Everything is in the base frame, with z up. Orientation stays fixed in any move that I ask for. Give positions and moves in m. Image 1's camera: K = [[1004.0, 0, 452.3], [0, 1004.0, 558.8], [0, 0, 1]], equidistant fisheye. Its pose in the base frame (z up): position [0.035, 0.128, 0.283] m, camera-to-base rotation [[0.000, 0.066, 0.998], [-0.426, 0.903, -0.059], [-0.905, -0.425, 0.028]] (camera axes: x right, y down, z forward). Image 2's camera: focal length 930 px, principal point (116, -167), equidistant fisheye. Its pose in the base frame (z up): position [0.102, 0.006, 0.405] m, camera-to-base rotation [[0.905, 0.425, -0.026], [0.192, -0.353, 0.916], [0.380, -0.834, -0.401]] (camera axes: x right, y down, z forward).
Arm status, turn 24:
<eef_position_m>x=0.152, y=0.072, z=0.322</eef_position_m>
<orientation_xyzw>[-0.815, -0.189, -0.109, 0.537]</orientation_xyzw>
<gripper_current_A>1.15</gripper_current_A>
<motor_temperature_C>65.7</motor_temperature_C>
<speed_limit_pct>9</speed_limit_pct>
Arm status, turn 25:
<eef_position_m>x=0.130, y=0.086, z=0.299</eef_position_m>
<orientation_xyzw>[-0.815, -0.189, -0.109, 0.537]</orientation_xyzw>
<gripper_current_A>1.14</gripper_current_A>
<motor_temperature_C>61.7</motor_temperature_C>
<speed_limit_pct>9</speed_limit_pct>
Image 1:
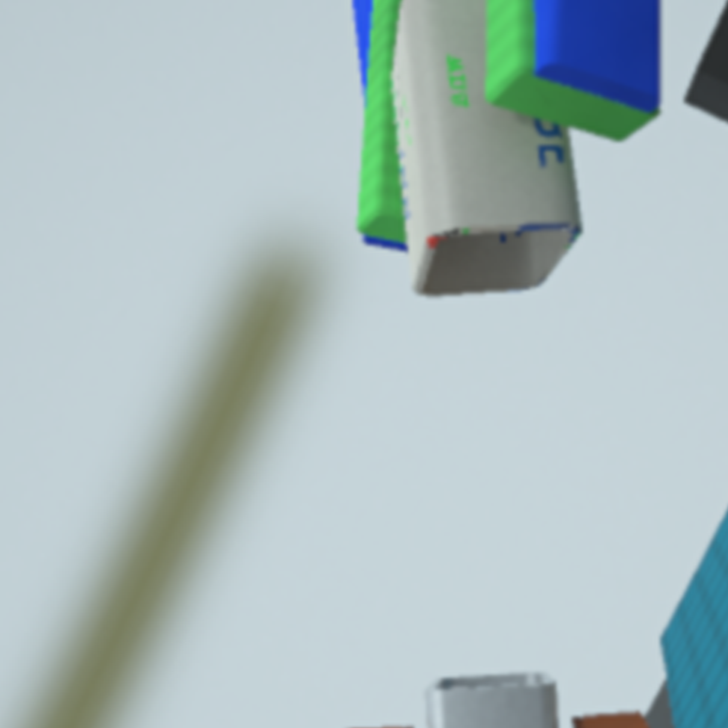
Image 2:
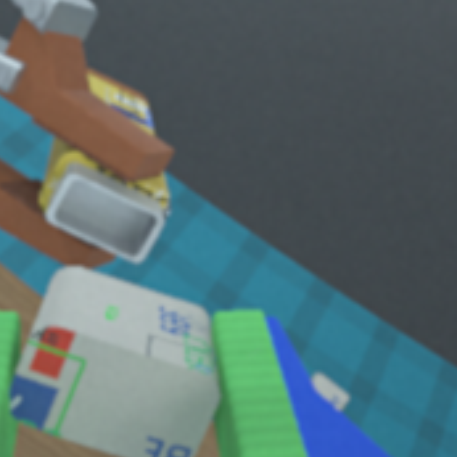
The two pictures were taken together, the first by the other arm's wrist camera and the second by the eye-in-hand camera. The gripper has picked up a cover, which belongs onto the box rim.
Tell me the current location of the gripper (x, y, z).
x=0.130, y=0.086, z=0.299
